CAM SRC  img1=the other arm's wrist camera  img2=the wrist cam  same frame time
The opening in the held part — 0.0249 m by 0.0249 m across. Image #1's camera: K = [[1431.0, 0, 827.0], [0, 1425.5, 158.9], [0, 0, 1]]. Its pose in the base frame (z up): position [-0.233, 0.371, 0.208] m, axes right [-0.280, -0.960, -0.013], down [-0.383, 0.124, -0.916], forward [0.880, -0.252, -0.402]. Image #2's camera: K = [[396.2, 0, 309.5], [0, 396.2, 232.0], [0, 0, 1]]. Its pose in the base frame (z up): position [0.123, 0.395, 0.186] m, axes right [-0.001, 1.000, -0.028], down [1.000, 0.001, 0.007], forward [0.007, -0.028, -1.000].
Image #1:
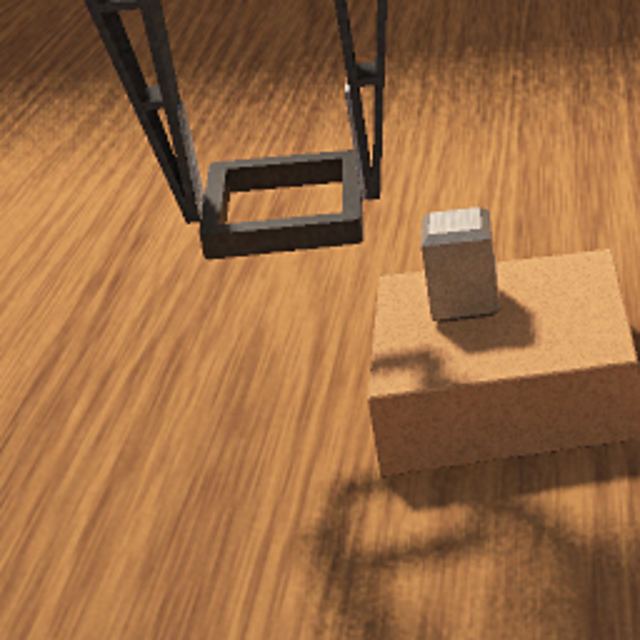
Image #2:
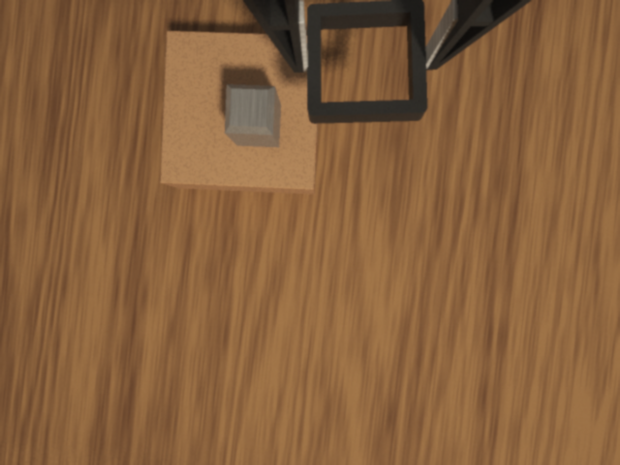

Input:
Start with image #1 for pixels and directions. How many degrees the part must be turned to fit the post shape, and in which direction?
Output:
3° clockwise
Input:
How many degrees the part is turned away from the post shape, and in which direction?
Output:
3° counterclockwise
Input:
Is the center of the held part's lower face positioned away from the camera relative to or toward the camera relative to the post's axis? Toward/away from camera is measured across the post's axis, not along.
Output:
Toward
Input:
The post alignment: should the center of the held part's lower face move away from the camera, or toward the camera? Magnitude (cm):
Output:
Away, 0.6 cm
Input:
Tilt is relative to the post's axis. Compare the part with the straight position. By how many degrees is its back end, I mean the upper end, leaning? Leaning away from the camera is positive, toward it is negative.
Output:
-6°
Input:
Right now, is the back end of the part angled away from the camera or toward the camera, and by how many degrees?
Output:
Toward the camera, 6 degrees
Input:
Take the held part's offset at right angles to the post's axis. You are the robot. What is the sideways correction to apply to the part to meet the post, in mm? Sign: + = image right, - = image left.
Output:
+36 mm
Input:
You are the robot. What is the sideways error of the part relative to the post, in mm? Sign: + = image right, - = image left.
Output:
-36 mm
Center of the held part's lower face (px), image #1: [286, 214]
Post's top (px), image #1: [455, 220]
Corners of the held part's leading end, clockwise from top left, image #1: [213, 186], [361, 172], [364, 244], [202, 261]
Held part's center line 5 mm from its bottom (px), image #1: [283, 195]
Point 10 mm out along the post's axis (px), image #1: [450, 182]
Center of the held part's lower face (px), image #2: [364, 68]
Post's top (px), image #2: [248, 107]
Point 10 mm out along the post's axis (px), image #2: [242, 97]
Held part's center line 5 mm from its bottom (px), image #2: [365, 59]
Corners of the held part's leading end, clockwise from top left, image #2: [308, 18], [419, 13], [422, 121], [308, 124]
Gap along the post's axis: 1.0 cm
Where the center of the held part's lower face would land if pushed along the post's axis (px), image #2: [360, 82]
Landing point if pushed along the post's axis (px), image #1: [294, 256]
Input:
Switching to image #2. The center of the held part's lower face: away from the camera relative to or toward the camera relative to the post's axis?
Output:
Away
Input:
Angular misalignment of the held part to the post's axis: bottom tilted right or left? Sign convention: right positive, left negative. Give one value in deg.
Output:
+1
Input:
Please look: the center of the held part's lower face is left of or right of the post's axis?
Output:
Right
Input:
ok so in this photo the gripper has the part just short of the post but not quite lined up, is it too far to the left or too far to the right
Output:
too far to the right
